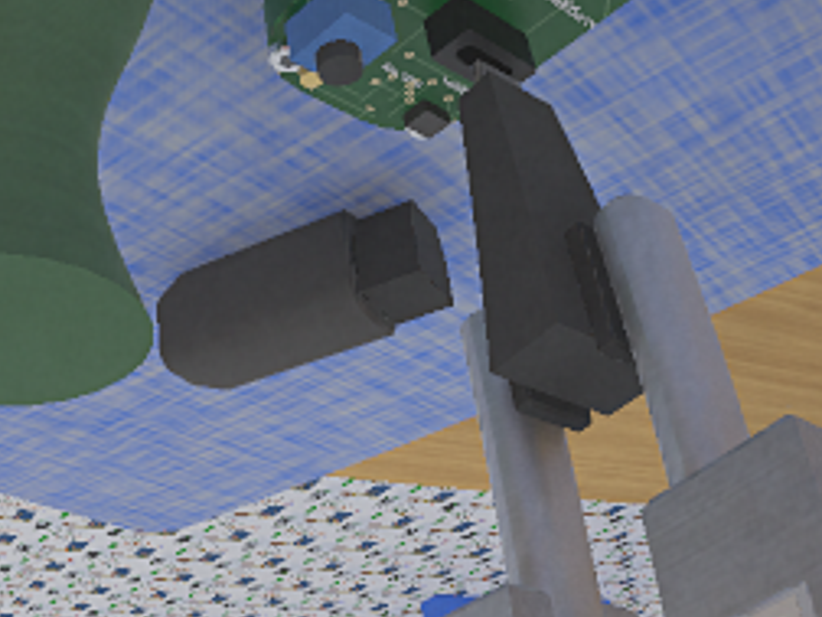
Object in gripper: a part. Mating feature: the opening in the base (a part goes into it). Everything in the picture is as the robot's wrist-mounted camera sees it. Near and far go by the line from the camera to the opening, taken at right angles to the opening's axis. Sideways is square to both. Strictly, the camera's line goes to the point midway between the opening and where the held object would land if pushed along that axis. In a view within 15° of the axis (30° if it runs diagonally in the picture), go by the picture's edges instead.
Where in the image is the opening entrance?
(485, 64)

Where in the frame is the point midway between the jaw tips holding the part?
(562, 270)

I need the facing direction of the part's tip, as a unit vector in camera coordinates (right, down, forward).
[0.00, -0.80, 0.60]

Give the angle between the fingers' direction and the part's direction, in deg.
0

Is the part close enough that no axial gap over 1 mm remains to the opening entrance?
yes

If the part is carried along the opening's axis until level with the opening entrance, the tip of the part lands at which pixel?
(495, 71)

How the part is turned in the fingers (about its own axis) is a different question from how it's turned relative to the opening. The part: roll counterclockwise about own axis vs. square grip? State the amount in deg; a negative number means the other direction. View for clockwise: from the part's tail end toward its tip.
0

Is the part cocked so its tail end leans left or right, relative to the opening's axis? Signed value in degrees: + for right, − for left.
2

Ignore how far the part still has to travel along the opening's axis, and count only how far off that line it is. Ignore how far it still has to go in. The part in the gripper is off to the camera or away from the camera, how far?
Away from the camera, 1.9 mm.

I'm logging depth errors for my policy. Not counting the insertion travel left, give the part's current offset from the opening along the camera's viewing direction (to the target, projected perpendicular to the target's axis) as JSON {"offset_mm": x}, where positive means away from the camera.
{"offset_mm": 1.9}

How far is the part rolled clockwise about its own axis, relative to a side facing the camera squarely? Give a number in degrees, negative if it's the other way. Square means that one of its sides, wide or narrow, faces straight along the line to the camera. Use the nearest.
-35

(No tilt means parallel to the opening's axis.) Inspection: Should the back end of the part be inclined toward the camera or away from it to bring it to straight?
The back end should be inclined 7° away from the camera.

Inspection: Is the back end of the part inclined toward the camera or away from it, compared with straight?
The back end is inclined 7° toward the camera.
